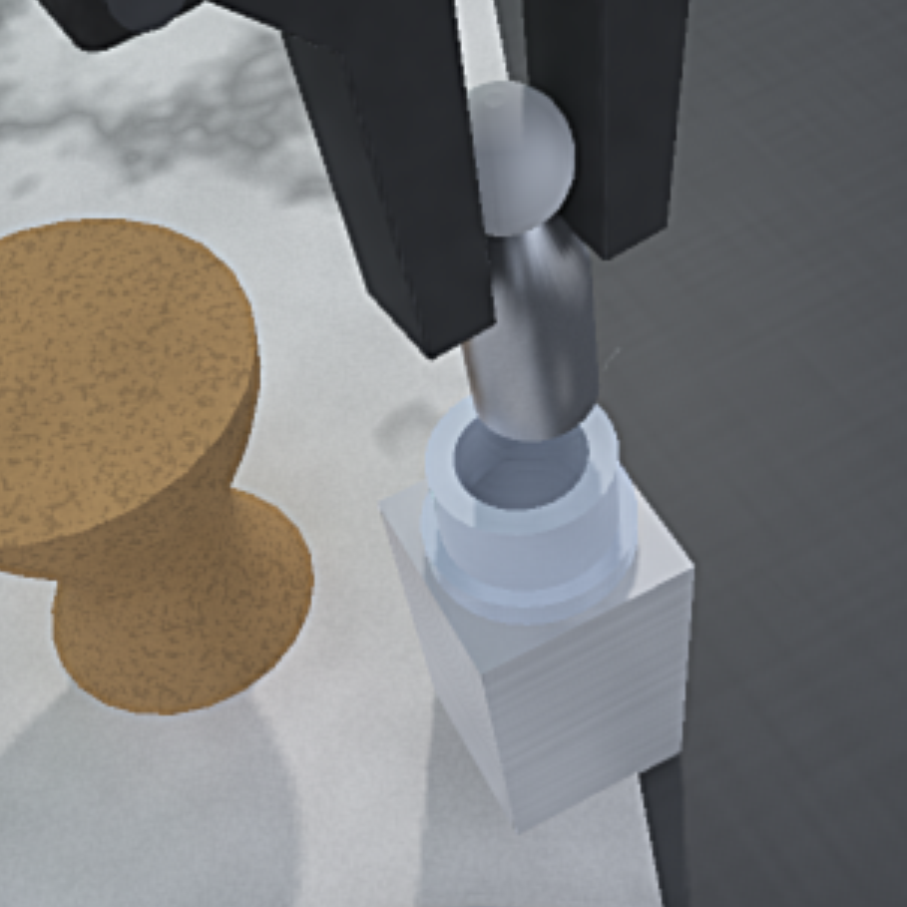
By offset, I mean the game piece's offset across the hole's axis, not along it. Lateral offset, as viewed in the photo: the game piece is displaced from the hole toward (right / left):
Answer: Right
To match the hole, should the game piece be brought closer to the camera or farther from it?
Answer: Closer
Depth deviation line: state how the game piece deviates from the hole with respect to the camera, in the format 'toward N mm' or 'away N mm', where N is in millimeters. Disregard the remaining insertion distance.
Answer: away 2.1 mm
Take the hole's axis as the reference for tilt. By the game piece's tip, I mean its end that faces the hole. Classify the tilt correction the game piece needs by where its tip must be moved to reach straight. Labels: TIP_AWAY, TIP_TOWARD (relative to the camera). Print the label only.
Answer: TIP_TOWARD
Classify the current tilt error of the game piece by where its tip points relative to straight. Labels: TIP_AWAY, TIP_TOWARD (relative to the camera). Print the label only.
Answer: TIP_AWAY
